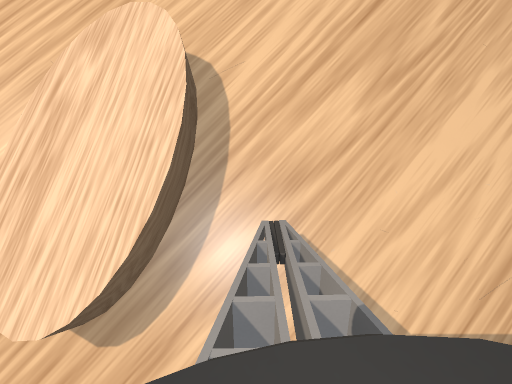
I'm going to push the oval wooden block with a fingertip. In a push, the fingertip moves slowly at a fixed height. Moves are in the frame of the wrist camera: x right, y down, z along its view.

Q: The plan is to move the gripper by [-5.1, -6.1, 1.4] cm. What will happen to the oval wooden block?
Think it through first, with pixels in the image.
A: The push goes from [273, 225] to [165, 94].
In the image, it goes mostly up.
The center of mass is at [107, 159].
The push's line passes right of the center of mass.
Pushing up, right of the center of mass, turns it counterclockwise.
Answer: It slides, and turns counterclockwise by about 20° (seen from above).

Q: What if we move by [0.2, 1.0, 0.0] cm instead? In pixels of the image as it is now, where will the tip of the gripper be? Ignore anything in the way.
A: [278, 248]
